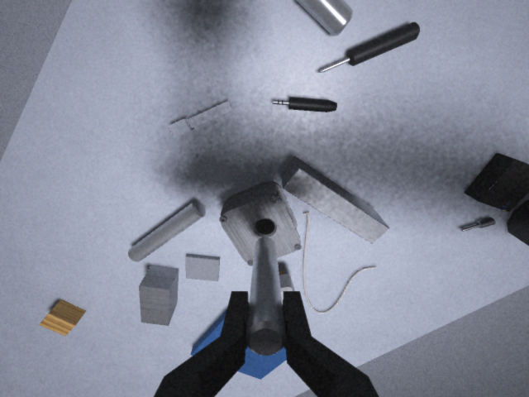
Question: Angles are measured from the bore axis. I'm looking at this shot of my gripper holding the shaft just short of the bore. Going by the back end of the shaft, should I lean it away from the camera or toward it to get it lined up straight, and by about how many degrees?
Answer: Away from the camera, 16°

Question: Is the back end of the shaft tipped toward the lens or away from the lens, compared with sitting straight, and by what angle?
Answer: Toward the lens, 16°

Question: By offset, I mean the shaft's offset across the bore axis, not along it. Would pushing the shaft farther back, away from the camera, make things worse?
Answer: Yes
